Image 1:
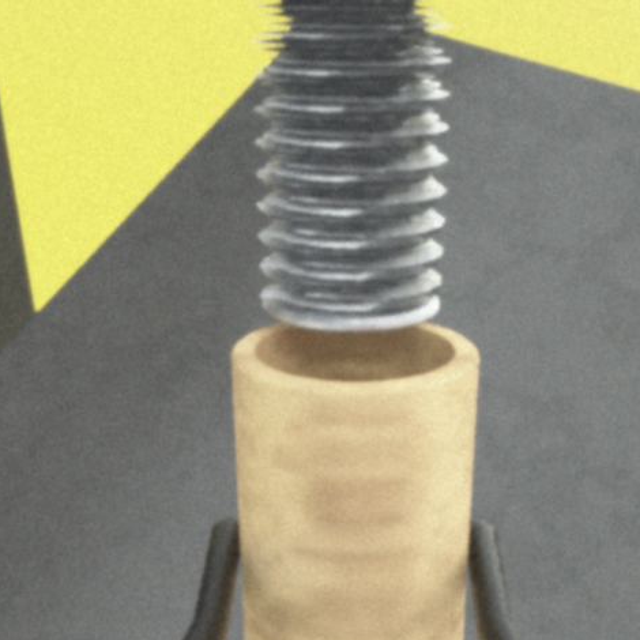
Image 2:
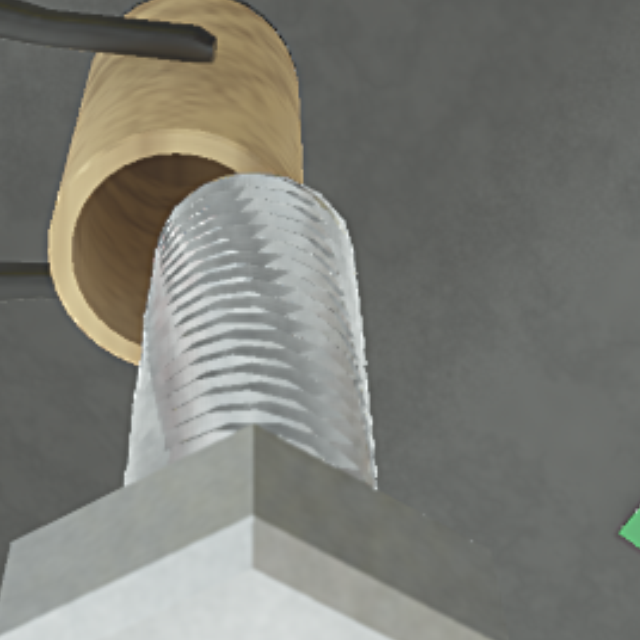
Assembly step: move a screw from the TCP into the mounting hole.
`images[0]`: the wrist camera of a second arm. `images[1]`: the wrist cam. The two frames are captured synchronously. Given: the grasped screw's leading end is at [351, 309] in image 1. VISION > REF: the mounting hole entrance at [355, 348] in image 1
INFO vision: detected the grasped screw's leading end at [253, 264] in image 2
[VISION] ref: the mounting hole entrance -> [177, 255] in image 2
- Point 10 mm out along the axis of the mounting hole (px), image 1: [355, 253]
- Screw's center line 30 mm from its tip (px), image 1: [352, 10]
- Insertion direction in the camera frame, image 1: [-0.01, 0.90, 0.43]
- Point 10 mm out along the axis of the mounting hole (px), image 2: [173, 296]
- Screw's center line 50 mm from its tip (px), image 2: [250, 521]
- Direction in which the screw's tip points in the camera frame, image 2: [0.01, -0.53, 0.85]
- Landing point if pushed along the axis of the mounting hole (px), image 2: [253, 256]
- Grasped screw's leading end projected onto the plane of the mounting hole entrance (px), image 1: [351, 327]

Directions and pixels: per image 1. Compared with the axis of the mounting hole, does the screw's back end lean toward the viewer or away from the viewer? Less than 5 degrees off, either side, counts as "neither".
neither

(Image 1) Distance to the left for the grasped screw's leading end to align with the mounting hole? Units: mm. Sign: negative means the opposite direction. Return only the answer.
-0.5

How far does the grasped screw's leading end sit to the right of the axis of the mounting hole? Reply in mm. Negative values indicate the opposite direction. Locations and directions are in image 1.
-0.5

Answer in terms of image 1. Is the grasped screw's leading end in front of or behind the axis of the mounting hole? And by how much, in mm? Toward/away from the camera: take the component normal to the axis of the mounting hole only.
Behind, 7.6 mm
